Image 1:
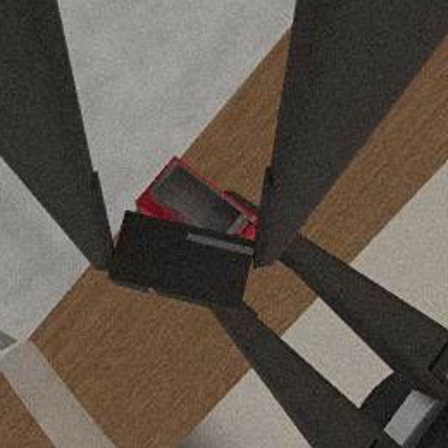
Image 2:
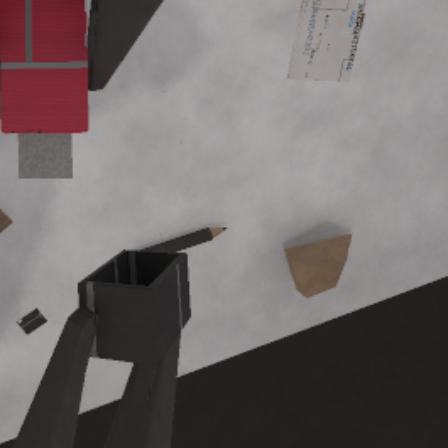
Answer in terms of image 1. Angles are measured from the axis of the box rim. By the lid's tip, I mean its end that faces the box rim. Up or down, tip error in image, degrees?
Up 2°

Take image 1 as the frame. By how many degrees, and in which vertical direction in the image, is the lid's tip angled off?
2° up

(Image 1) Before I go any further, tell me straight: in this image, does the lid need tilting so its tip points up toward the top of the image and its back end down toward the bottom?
No

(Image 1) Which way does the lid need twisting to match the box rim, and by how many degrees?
Clockwise, 25°

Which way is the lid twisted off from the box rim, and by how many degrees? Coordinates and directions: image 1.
Counterclockwise, 25°

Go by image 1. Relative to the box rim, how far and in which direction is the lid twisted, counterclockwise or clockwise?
It's twisted 25° counterclockwise.

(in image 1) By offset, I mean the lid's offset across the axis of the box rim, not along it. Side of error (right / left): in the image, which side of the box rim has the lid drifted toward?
Left

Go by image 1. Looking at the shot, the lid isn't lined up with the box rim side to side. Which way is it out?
Left

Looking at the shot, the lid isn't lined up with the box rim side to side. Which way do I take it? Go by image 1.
Right

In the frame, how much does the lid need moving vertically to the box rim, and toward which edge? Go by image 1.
25 mm, toward the top edge

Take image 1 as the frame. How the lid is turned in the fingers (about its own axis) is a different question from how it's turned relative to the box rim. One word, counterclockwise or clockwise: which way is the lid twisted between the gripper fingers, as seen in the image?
clockwise

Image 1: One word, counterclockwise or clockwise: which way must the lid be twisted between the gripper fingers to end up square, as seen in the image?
counterclockwise

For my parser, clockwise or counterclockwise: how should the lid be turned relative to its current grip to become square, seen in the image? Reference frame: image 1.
counterclockwise
